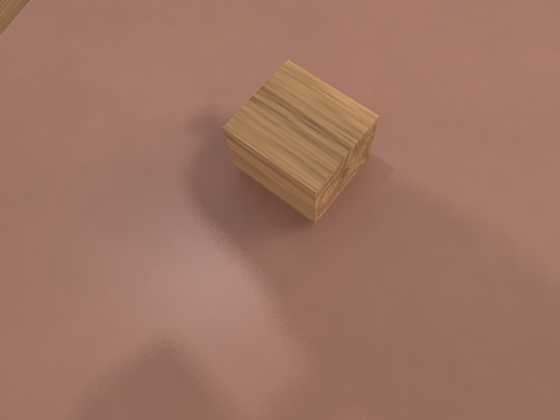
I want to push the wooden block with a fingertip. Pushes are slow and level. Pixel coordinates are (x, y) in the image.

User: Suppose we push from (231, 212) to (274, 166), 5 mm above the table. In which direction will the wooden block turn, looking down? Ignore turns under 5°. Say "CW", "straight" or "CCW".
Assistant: CW
